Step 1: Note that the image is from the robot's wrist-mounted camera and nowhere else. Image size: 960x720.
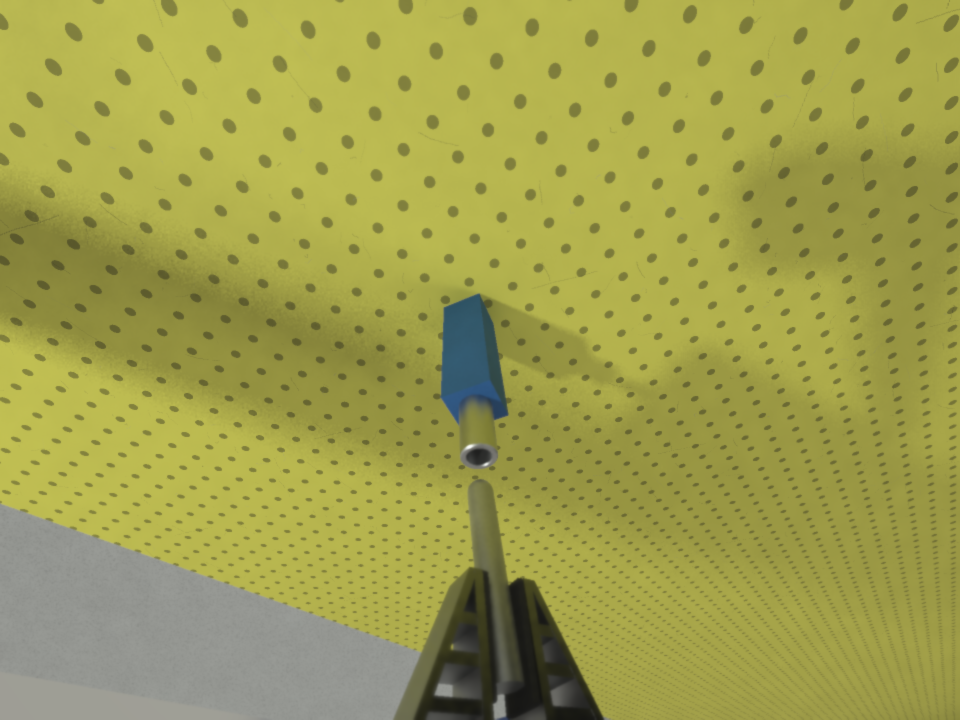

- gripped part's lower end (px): x=479, y=482
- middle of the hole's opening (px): x=479, y=457
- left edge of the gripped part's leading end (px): x=473, y=482
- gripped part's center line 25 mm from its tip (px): x=489, y=562
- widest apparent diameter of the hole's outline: 26 px
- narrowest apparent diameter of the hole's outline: 17 px
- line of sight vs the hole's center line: 51 degrees
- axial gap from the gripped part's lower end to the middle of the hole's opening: 9 mm
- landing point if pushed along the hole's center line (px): x=477, y=459
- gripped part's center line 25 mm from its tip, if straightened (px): x=484, y=564
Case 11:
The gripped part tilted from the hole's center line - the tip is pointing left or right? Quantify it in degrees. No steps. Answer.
left, 3 degrees
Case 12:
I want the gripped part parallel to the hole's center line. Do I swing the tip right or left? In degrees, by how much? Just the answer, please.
right, 3 degrees
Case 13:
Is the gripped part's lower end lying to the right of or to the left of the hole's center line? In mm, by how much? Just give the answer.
left, 1 mm
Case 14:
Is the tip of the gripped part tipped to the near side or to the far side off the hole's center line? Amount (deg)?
far side, 1 degree
